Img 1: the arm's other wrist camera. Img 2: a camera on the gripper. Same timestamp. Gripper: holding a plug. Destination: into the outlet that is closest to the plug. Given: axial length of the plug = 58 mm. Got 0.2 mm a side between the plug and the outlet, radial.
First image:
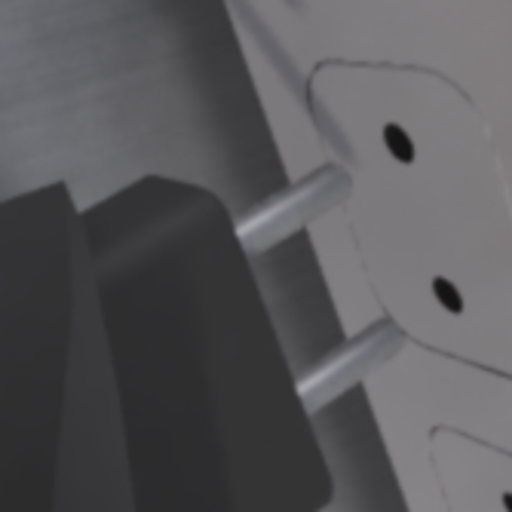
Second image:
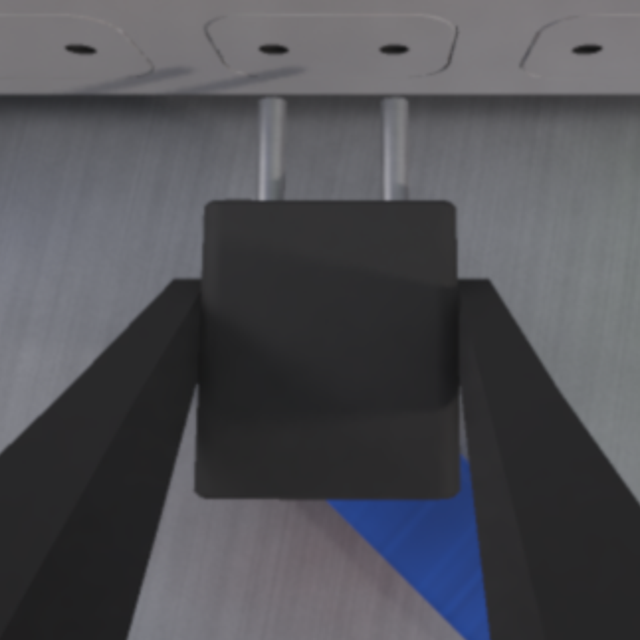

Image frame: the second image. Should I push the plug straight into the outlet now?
Yes. It's lined up and straight, so slide it straight in.
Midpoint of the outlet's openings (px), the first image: (423, 221)
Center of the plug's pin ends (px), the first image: (369, 257)
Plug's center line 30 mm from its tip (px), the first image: (139, 405)
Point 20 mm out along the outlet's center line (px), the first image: (282, 312)
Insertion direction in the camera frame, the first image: [0.80, -0.48, 0.37]
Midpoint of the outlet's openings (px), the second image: (333, 49)
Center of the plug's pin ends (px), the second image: (333, 99)
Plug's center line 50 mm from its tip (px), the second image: (330, 430)
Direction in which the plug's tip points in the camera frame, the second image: [0.00, -0.99, 0.16]
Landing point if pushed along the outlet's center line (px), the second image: (333, 49)
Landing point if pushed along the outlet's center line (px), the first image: (424, 221)
